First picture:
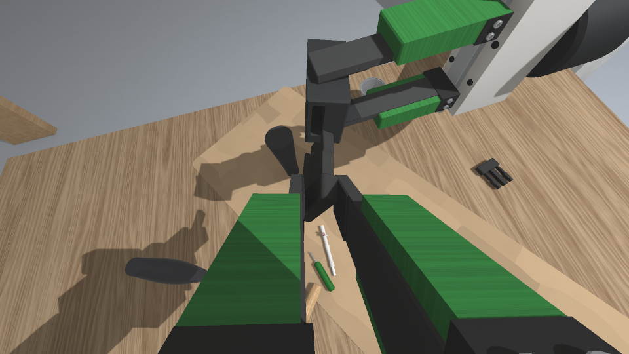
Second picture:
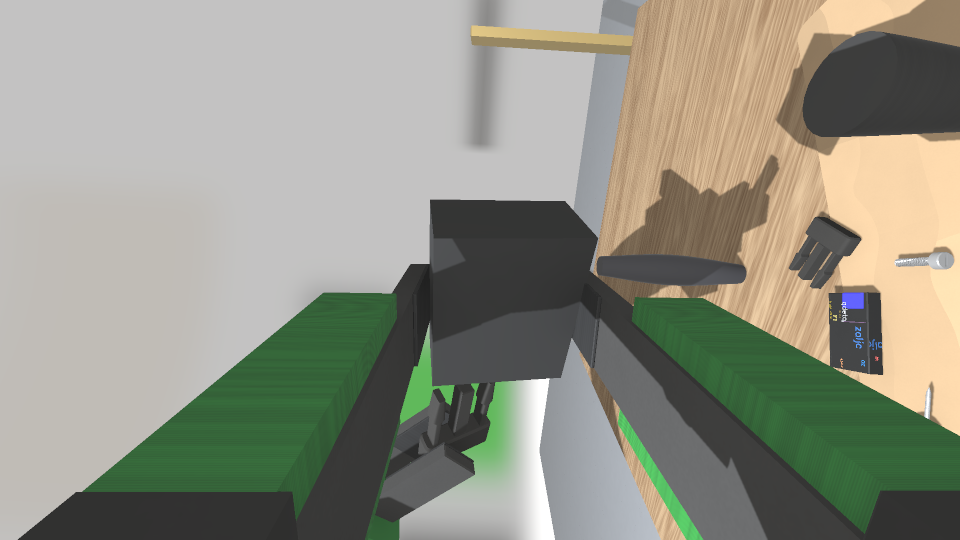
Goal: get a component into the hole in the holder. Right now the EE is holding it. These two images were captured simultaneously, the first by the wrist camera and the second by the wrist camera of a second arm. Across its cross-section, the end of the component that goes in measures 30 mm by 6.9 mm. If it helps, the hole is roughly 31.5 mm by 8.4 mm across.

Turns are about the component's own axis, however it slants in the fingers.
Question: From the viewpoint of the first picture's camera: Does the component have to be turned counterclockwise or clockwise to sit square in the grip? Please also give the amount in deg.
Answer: counterclockwise, 21.8 degrees

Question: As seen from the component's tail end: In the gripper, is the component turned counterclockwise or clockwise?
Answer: clockwise

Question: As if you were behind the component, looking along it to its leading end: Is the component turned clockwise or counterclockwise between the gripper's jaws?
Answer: clockwise

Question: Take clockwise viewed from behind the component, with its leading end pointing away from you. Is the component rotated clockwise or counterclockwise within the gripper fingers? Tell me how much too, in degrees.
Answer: clockwise, 21.8 degrees
